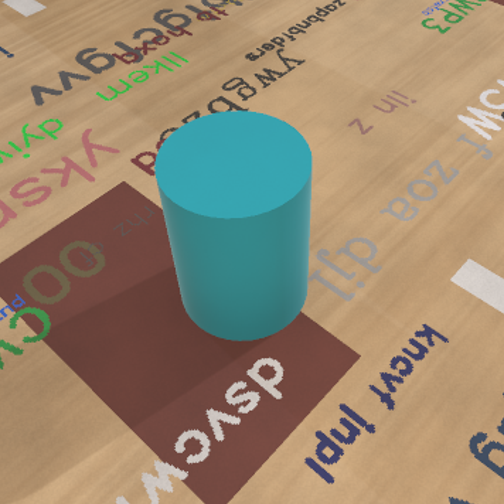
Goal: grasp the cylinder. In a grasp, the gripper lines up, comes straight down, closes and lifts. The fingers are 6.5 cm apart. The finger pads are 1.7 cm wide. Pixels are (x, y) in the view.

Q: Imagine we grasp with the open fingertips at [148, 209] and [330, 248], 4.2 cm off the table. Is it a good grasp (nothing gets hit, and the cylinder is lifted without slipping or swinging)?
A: Yes.
